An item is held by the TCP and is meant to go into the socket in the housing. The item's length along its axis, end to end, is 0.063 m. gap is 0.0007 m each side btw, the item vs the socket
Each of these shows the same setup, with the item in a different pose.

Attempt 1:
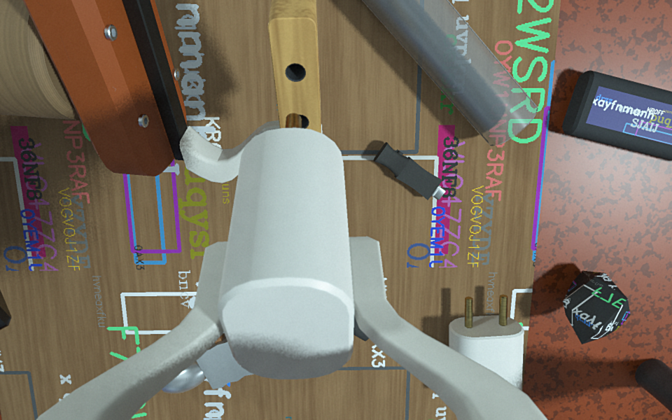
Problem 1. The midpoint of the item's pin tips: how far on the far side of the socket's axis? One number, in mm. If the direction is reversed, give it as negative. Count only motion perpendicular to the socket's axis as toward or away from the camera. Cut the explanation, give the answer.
0.0
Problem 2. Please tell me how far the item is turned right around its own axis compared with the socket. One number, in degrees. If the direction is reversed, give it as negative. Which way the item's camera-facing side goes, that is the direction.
0
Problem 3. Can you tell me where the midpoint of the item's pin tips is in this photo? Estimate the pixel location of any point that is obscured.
[296, 145]
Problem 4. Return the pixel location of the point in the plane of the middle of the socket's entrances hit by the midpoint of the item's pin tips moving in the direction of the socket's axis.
[297, 98]
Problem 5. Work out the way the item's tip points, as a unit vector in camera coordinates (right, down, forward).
[-0.04, -0.72, 0.69]

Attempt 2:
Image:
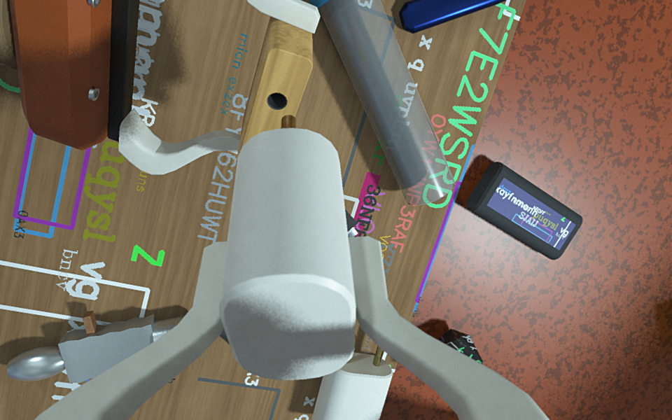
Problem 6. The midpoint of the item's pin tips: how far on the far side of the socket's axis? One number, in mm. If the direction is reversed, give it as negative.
-8.0
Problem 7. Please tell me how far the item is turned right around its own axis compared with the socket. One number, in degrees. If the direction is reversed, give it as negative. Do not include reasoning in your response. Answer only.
-21
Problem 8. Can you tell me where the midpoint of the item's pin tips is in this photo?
[291, 147]
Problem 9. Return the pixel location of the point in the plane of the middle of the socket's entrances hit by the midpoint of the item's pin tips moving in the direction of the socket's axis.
[293, 106]
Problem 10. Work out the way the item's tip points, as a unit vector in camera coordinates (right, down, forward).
[-0.07, -0.71, 0.70]

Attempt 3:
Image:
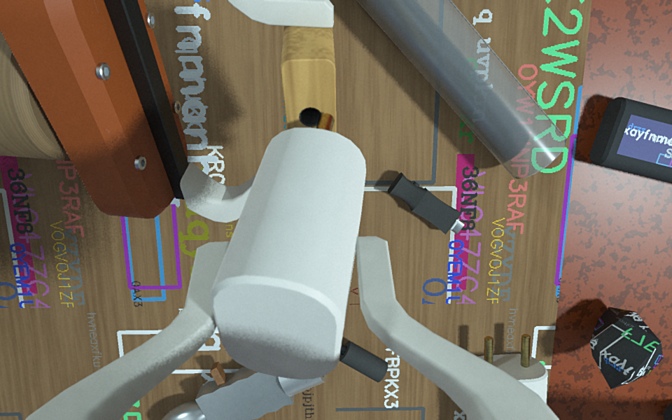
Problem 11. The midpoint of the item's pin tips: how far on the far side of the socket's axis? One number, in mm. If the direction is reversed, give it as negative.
-0.3
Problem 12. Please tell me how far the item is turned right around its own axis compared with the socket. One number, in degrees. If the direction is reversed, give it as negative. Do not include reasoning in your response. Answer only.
3
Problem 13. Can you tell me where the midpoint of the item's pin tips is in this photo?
[326, 145]
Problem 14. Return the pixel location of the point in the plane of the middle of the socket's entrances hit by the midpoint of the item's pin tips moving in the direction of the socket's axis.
[325, 142]
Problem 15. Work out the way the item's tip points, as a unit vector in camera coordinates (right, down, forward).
[0.15, -0.72, 0.68]

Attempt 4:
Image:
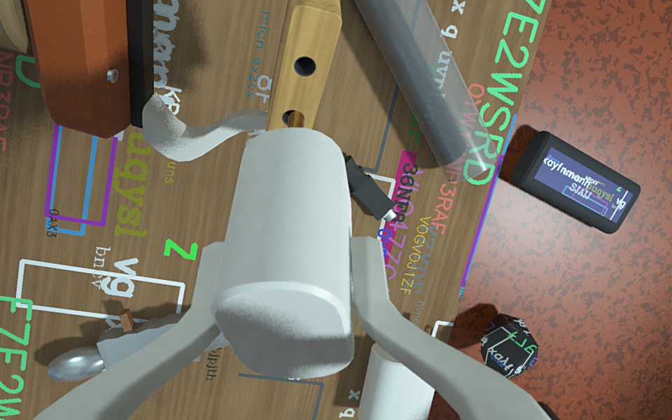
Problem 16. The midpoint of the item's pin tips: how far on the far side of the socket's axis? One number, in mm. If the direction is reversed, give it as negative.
5.4
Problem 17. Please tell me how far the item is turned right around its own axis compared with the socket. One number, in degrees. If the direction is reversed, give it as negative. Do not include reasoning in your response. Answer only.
-23
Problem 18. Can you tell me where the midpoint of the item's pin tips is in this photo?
[302, 143]
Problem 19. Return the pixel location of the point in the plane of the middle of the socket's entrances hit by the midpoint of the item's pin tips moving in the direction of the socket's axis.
[303, 108]
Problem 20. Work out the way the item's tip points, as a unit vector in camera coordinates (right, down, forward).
[0.00, -0.74, 0.68]

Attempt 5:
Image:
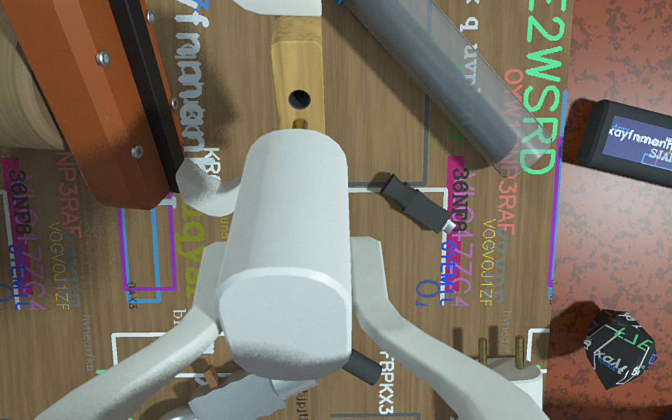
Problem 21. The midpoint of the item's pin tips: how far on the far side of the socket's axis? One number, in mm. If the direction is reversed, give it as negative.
2.5
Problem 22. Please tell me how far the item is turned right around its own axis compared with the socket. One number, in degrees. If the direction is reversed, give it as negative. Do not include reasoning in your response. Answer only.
0
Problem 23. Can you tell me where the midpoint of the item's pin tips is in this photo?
[302, 151]
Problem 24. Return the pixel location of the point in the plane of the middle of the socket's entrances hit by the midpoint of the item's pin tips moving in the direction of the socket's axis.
[302, 134]
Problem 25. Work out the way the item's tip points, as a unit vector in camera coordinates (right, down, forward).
[0.00, -0.68, 0.73]

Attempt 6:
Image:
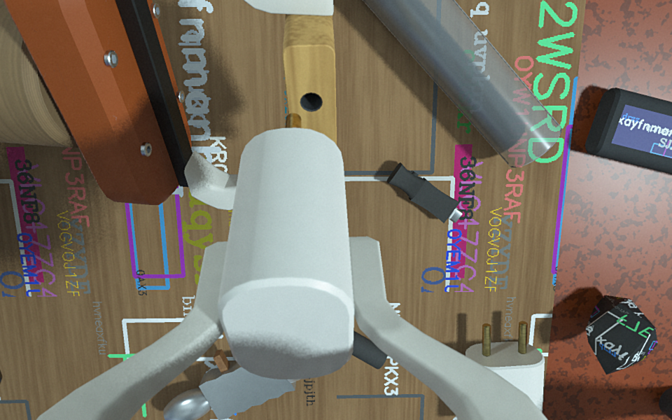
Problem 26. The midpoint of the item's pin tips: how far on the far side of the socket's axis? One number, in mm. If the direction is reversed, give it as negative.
0.4
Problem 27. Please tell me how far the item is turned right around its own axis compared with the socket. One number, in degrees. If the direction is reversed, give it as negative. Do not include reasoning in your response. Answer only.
0
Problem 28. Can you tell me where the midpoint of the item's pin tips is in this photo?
[296, 145]
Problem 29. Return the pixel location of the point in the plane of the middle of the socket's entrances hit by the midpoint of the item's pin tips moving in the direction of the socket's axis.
[296, 129]
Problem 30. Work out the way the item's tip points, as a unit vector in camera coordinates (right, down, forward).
[-0.04, -0.72, 0.69]

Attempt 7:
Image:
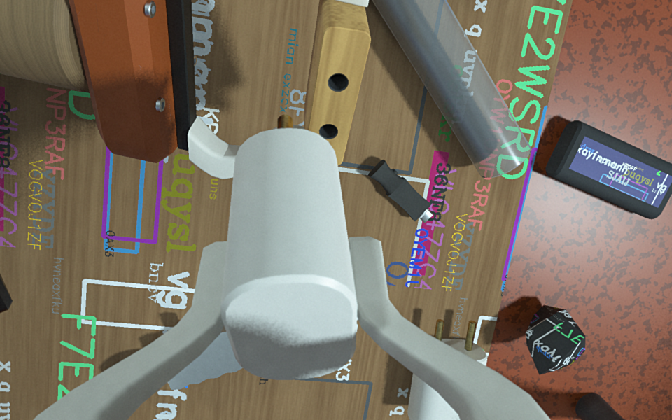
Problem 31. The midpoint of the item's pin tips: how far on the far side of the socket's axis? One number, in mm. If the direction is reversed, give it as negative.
-0.4
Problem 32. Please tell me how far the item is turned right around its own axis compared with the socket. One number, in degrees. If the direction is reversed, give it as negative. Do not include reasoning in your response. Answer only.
-11
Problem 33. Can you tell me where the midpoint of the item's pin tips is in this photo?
[288, 147]
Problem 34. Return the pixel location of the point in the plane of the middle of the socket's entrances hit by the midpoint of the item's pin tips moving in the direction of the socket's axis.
[290, 106]
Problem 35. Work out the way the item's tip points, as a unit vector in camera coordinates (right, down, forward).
[-0.09, -0.71, 0.70]

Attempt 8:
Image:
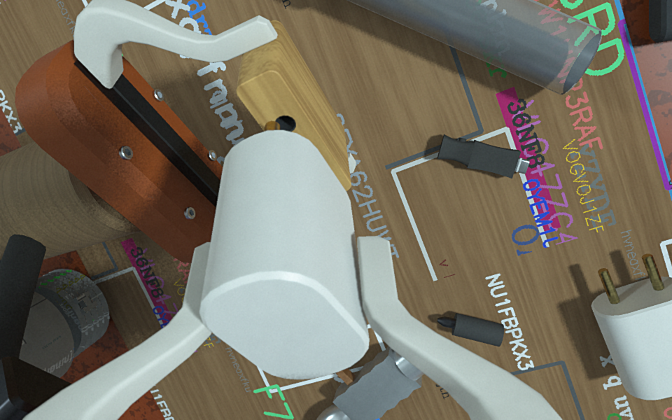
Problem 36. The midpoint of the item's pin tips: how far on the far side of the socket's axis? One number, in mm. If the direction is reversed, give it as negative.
-4.7
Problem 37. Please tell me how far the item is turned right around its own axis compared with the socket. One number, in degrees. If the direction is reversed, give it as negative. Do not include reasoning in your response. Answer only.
0
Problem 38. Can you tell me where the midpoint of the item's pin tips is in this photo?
[289, 150]
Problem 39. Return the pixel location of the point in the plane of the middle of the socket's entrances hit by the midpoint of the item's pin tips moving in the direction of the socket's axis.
[289, 134]
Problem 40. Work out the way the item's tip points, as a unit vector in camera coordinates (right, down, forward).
[-0.07, -0.69, 0.72]
